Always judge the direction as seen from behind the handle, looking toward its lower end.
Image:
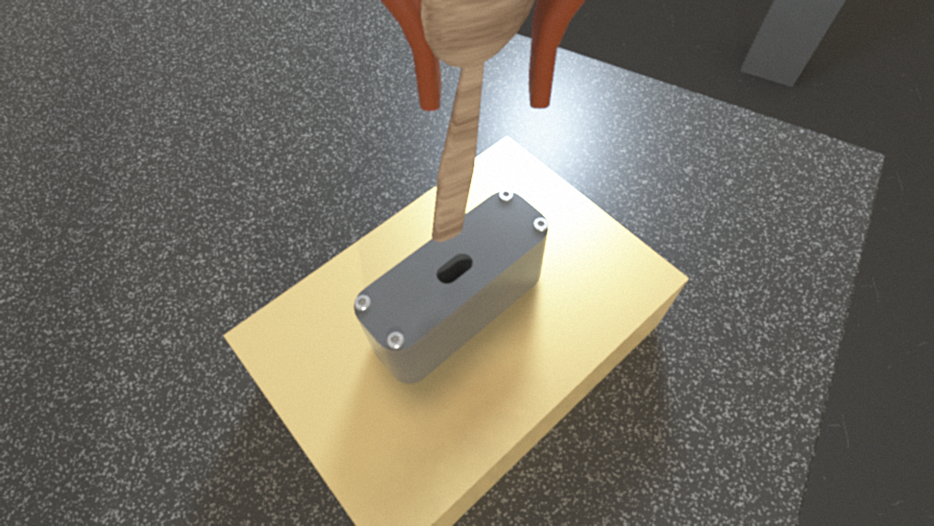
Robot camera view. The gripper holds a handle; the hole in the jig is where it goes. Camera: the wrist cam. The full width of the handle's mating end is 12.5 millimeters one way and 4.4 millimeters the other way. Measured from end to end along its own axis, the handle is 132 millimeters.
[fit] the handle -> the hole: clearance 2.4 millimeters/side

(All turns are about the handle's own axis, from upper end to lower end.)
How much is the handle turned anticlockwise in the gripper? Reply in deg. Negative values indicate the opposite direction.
26.5
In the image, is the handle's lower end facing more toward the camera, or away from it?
Away
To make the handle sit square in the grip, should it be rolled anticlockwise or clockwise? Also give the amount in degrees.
26.5° clockwise
